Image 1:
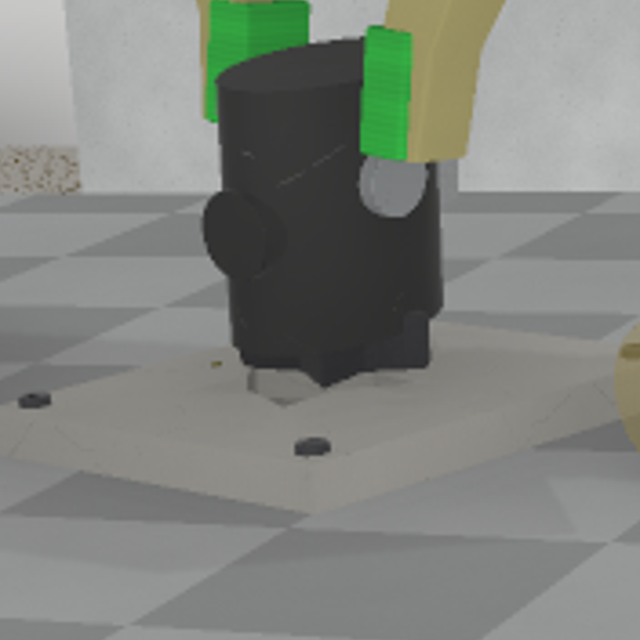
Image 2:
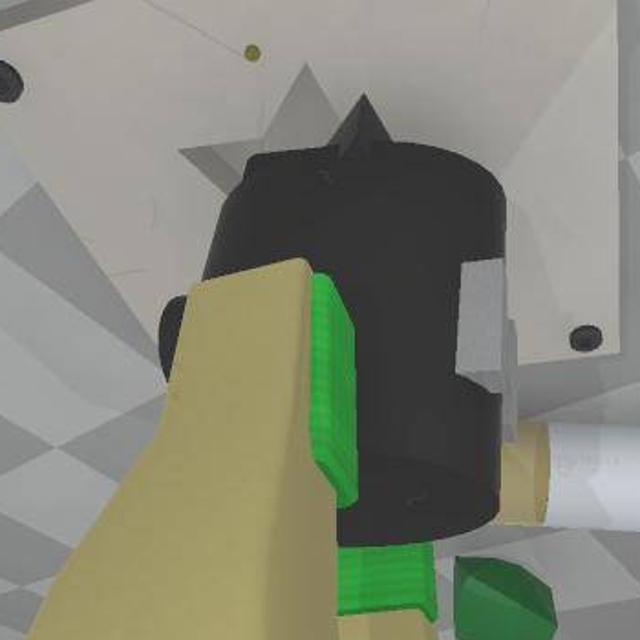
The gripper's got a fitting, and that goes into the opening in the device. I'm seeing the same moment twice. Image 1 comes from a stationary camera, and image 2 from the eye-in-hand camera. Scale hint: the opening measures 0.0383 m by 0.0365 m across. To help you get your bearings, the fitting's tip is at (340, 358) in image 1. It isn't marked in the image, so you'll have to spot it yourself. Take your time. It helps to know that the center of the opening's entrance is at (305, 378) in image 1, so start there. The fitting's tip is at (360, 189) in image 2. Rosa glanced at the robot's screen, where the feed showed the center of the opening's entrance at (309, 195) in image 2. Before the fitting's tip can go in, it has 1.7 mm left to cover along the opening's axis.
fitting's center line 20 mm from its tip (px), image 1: (334, 242)
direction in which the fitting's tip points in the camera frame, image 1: [0.06, 0.93, 0.37]
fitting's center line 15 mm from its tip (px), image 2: (348, 268)
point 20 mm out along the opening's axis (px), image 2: (290, 288)
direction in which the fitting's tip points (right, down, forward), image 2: [0.13, -0.87, 0.48]
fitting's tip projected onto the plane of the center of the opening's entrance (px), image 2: (361, 182)
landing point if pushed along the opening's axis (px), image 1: (341, 368)

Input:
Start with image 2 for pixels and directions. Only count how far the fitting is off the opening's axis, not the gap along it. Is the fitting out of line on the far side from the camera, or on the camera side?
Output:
On the camera side, 3.9 mm.

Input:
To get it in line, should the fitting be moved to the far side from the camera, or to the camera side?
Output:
To the far side from the camera, 3.9 mm.

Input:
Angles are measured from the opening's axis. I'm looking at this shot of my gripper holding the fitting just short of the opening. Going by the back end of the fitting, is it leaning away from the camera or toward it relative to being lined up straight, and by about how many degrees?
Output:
Away from the camera, 6°

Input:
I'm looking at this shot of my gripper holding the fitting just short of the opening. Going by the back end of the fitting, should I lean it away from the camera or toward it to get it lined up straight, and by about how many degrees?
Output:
Toward the camera, 6°

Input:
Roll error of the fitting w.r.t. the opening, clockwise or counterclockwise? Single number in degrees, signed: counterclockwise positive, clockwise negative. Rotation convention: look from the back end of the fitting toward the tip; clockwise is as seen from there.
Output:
0

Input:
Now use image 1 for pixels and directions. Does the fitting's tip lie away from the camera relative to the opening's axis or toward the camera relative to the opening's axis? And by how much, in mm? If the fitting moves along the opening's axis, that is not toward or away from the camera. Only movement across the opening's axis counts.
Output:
away, 5.9 mm

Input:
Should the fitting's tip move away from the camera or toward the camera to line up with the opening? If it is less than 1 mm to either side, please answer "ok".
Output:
toward

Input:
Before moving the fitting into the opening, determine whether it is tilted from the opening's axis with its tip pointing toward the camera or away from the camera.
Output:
away

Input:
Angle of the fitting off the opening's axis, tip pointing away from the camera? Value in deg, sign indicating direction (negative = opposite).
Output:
+6

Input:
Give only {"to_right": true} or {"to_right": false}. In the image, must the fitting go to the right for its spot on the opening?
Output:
{"to_right": false}

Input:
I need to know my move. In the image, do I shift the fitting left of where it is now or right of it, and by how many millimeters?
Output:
Left of it, 5.9 mm
